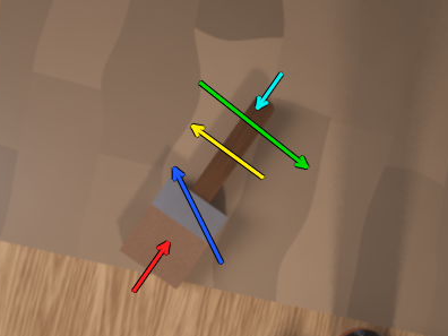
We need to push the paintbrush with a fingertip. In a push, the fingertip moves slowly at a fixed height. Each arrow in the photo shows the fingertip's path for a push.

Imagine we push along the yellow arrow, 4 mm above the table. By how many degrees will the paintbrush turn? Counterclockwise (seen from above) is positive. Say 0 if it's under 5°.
33
